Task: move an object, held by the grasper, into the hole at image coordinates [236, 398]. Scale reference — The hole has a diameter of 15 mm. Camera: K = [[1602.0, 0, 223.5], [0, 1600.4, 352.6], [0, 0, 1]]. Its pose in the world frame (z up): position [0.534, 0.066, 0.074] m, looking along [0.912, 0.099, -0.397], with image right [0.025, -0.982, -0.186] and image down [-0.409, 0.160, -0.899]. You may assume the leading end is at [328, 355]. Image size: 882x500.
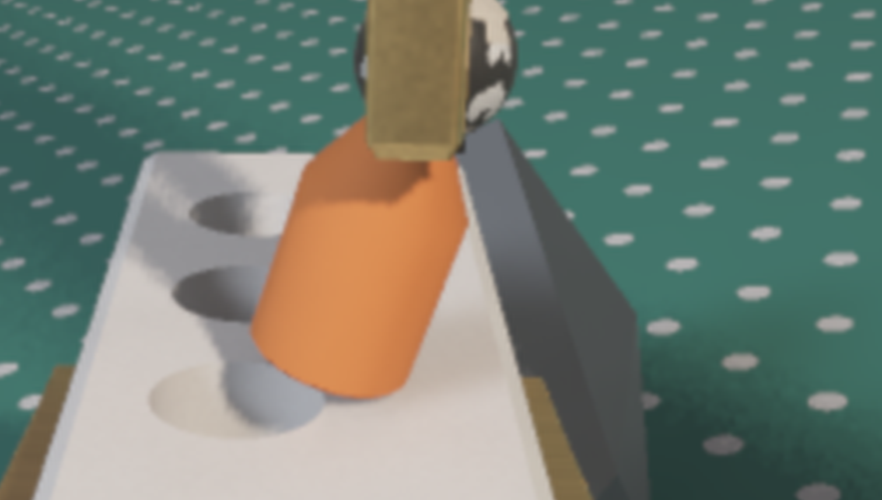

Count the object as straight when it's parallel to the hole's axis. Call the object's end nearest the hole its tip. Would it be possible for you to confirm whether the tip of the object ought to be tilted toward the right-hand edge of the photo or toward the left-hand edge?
It ought to be tilted toward the right-hand edge.

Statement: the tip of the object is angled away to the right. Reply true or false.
false

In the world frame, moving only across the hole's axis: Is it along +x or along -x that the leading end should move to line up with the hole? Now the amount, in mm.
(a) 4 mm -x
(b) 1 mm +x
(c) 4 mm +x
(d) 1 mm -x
a

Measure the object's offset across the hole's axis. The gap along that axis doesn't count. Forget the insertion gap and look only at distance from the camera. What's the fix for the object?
Move it toward the camera.

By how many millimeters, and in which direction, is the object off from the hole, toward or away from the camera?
4 mm away from the camera

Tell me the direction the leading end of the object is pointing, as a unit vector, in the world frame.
[0.08, 0.45, -0.89]

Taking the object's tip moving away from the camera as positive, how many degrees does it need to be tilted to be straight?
-4°

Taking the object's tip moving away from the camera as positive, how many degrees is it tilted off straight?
4°

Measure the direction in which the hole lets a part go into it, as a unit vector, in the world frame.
[0.00, 0.19, -0.98]

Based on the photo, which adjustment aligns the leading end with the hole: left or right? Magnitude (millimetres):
left, 8 mm

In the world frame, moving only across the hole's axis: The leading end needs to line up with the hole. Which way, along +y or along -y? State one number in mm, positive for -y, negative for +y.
-8

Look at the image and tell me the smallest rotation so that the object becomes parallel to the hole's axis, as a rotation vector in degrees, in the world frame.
[-16, 4, 1]
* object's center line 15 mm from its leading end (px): [384, 200]
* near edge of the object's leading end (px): [327, 392]
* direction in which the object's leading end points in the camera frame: [-0.27, 0.84, 0.47]
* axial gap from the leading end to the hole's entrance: 2 mm
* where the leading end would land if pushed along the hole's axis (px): [327, 381]
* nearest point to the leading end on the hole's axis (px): [236, 372]
